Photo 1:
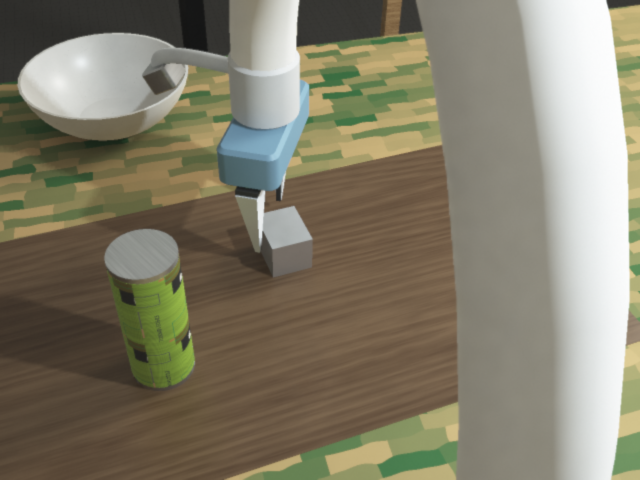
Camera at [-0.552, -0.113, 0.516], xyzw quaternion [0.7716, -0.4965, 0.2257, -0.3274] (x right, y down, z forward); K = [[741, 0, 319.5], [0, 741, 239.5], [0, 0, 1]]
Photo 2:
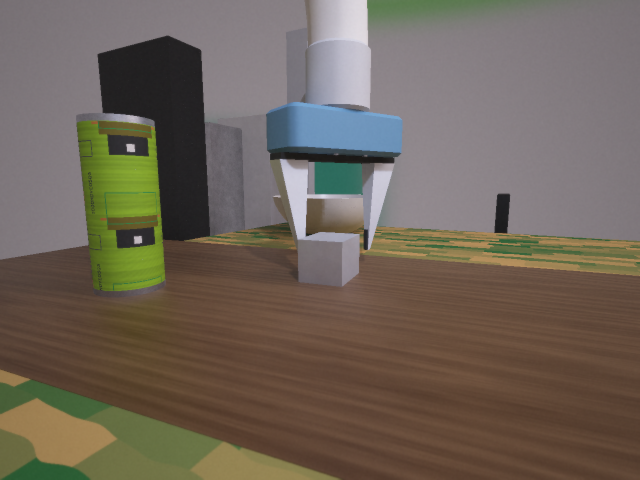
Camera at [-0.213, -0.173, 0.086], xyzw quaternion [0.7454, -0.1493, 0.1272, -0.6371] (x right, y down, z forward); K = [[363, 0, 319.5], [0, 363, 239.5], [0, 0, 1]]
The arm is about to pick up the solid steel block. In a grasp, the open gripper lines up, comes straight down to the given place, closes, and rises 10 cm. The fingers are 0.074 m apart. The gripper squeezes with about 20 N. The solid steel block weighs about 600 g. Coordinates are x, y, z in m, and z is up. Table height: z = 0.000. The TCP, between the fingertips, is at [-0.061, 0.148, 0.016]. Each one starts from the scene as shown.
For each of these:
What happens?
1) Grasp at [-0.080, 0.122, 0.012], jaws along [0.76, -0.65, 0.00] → It's held firmly, and lifts cleanly.
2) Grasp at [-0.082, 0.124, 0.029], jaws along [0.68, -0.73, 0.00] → It's held firmly, and lifts cleanly.
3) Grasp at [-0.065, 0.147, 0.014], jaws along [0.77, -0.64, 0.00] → A finger catches its edge, and pushes it aside.
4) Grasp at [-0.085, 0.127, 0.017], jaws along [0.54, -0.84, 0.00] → It's held firmly, and lifts cleanly.
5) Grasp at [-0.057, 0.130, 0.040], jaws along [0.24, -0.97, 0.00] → The fingers miss it, and close on air.
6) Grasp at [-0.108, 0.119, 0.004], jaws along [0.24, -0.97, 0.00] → It slips out as the fingers close.
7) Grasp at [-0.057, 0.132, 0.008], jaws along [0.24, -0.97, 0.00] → It slips out as the fingers close.
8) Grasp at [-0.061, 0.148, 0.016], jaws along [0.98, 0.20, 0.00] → It slips out as the fingers close.
